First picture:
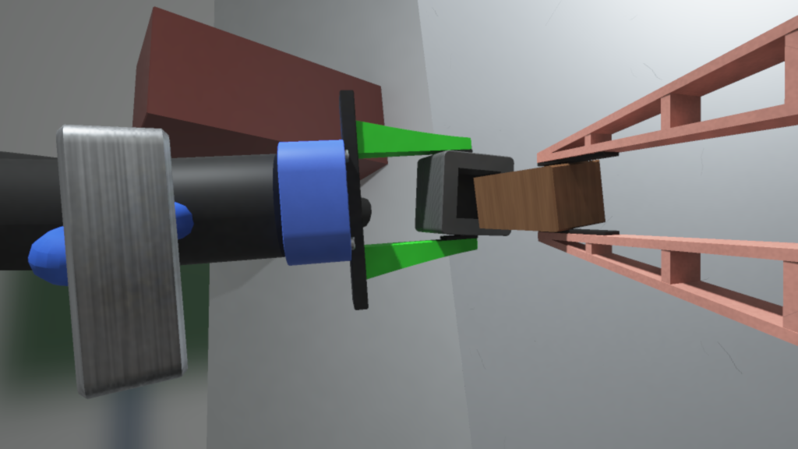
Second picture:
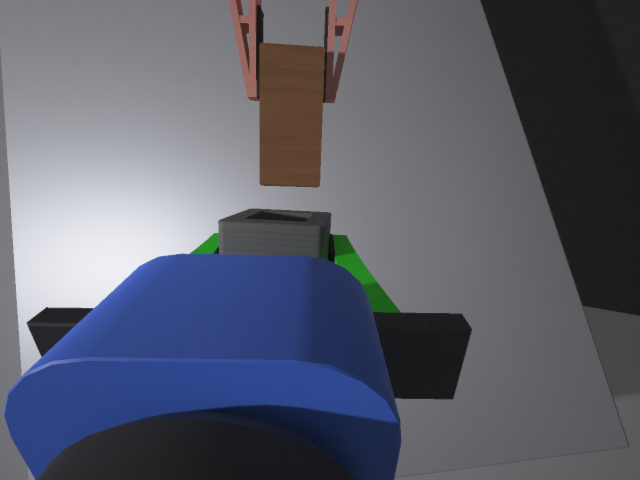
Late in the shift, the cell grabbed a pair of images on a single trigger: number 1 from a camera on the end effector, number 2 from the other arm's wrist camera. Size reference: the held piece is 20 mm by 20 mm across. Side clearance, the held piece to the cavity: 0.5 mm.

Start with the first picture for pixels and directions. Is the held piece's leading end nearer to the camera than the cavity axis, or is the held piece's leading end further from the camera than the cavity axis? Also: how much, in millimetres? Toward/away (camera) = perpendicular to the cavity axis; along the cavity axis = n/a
Further, 1.3 mm
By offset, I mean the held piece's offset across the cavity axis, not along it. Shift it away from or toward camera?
Toward
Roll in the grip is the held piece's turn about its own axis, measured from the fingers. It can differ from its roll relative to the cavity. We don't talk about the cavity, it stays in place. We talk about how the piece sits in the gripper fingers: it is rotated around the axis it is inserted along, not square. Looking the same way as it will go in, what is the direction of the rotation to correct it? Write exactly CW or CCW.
CW
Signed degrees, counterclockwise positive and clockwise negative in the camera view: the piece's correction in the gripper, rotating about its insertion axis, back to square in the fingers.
-7°
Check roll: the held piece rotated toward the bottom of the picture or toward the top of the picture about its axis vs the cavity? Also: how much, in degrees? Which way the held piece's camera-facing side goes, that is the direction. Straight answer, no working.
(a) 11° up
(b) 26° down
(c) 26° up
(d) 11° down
d
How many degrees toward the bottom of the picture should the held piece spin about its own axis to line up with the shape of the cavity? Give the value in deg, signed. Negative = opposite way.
-11
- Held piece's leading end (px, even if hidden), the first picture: (497, 199)
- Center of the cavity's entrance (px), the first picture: (479, 194)
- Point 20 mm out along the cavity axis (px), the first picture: (507, 191)
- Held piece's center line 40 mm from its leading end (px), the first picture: (571, 195)
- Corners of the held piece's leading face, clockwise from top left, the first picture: (474, 179), (513, 174), (518, 219), (479, 226)
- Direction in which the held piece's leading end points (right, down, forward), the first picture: [-0.37, -0.02, 0.93]
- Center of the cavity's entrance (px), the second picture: (281, 215)
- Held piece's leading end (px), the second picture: (290, 185)
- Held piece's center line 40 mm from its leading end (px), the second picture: (292, 66)
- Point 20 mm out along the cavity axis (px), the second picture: (282, 159)
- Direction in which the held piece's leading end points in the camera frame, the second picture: [-0.03, 0.98, 0.18]
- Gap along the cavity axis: 11.1 mm
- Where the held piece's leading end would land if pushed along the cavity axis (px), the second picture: (289, 215)
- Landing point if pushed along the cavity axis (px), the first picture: (482, 200)
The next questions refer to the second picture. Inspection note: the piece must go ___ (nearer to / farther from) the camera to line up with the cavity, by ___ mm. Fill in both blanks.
Nearer to, 1.0 mm
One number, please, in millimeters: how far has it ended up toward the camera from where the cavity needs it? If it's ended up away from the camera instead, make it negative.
-1.0 mm
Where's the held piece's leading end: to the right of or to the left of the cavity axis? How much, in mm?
Right, 2.9 mm
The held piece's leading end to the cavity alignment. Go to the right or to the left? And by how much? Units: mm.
Left, 2.9 mm
